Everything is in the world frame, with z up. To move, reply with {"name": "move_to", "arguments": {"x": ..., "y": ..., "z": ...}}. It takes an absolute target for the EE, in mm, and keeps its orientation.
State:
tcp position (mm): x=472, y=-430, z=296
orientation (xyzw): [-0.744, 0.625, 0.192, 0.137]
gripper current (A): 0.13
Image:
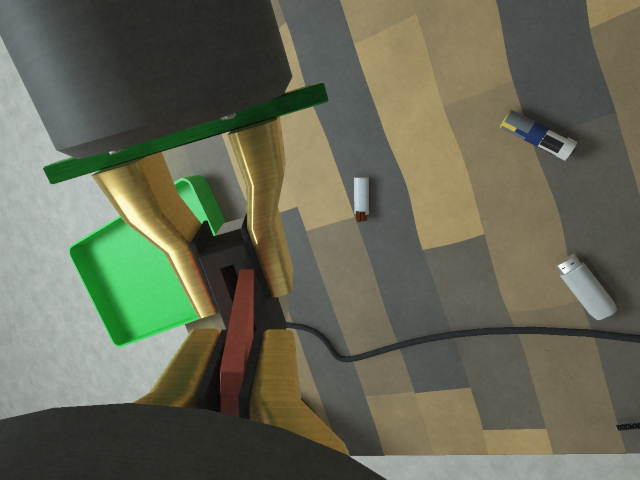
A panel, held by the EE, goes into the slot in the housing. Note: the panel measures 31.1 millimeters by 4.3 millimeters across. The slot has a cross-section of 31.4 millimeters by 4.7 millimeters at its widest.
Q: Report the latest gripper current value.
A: 0.13 A
